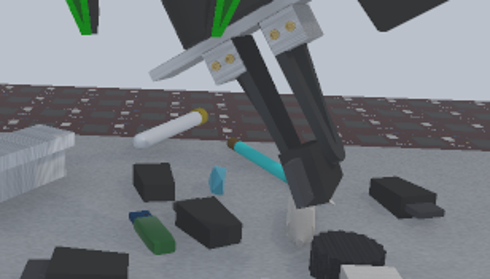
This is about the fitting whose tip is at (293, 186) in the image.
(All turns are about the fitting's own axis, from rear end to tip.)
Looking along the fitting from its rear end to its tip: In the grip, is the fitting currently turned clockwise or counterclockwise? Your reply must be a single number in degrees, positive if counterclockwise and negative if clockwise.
7
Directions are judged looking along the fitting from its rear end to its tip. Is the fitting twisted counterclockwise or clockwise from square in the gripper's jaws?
Counterclockwise
